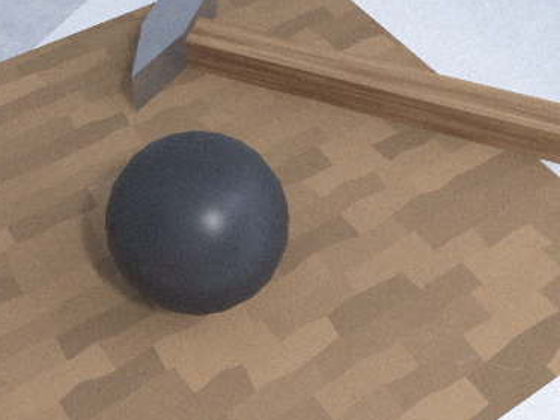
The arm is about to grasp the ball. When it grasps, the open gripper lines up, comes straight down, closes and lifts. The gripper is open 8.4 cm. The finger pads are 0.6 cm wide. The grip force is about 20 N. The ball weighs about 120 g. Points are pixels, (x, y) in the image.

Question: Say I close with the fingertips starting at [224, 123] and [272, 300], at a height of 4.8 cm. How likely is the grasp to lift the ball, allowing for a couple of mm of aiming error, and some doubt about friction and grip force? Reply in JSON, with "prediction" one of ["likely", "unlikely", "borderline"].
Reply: {"prediction": "borderline"}
